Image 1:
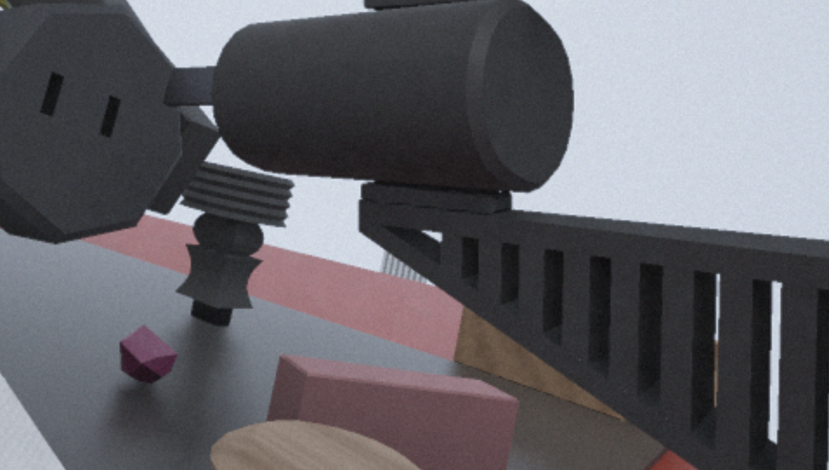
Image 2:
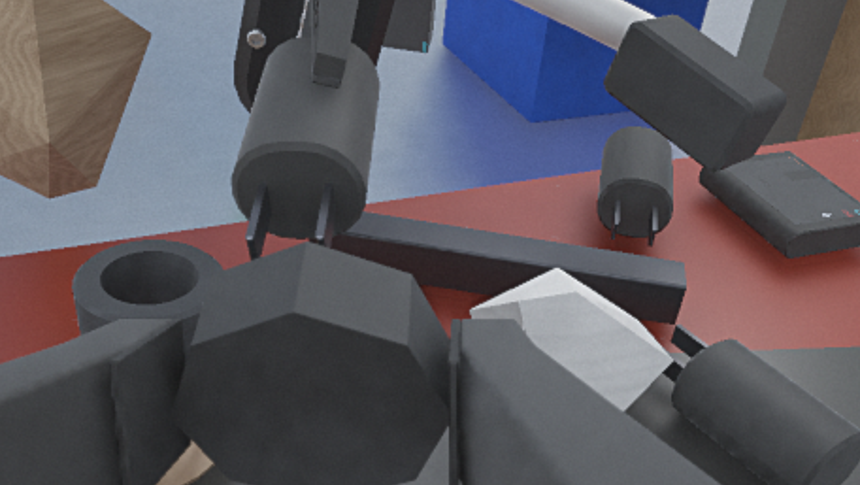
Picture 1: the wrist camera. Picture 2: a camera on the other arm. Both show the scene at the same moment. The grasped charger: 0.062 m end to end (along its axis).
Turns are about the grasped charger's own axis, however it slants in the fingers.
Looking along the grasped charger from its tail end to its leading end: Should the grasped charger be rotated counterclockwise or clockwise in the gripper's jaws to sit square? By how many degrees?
Counterclockwise, 19°

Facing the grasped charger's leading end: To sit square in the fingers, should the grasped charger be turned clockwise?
Yes

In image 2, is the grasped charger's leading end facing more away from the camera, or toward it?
Toward

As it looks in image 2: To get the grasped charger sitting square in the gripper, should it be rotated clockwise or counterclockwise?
Clockwise

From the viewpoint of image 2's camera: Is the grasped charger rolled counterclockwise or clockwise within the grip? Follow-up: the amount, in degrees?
Counterclockwise, 19°
